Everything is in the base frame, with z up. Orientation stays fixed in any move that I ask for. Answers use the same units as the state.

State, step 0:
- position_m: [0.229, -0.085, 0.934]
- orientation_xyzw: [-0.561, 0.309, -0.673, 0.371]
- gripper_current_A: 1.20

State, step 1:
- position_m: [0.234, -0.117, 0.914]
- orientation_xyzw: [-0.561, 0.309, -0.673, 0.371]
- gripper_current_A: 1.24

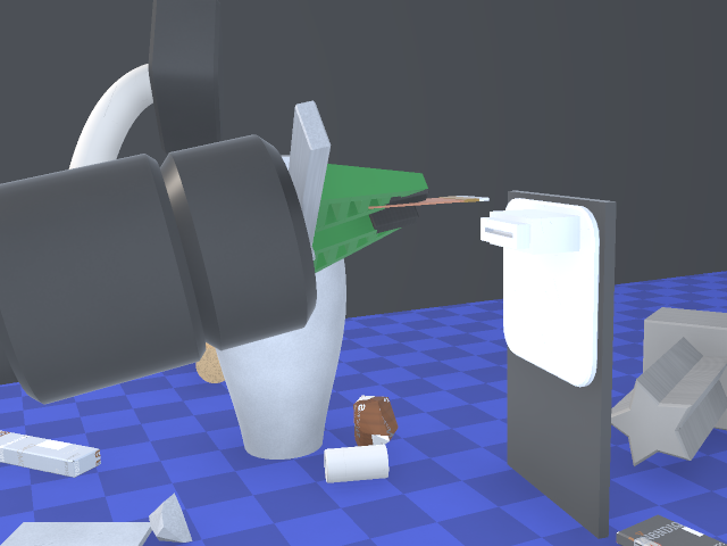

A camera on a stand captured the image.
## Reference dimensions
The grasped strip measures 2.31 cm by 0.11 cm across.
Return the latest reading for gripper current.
1.24 A

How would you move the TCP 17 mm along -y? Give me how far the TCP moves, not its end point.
[0.000, -0.017, 0.000]
